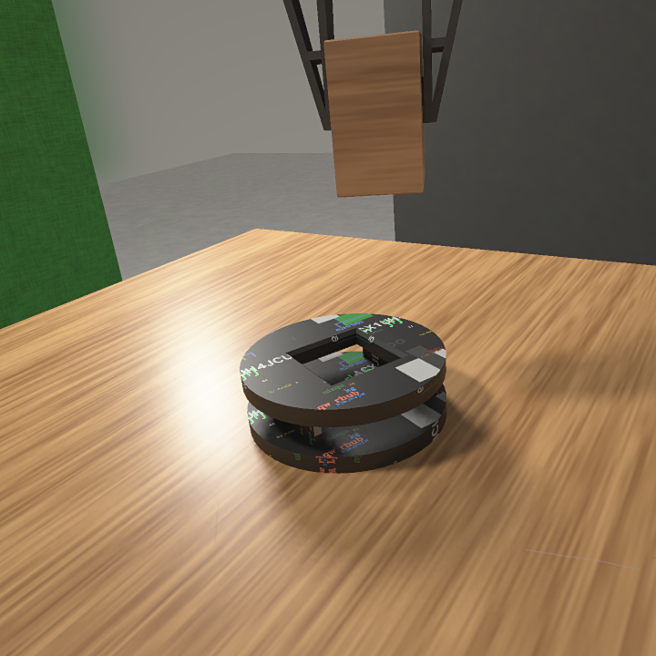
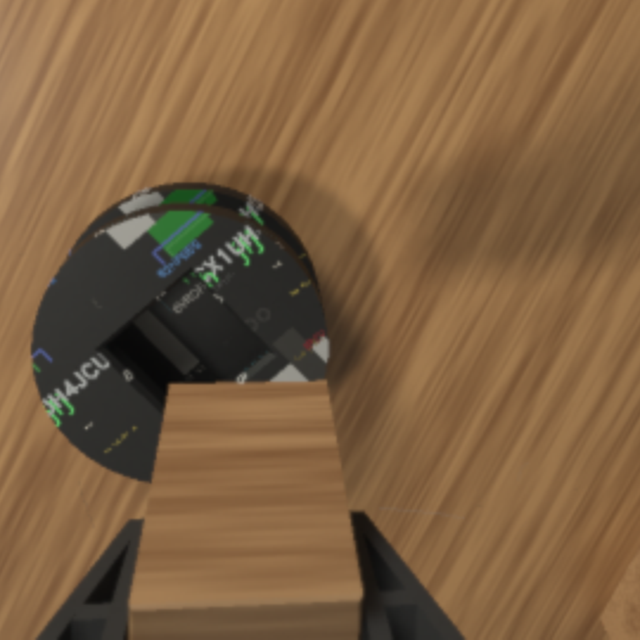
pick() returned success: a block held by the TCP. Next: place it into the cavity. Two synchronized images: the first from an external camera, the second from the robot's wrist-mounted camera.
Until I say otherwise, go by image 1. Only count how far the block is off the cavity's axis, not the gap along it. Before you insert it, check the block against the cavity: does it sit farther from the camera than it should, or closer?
Farther
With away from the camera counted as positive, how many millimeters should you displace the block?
-11 mm
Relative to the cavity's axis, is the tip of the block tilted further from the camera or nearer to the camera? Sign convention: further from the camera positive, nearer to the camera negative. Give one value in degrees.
1
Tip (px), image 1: [383, 186]
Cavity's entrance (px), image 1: [345, 354]
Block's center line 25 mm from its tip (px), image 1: [379, 115]
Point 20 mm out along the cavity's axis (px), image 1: [340, 308]
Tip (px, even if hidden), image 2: [248, 451]
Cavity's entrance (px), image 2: [186, 352]
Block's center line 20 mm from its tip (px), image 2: [247, 528]
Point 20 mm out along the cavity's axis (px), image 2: [179, 393]
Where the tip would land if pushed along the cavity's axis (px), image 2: [250, 305]
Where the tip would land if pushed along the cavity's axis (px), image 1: [391, 338]
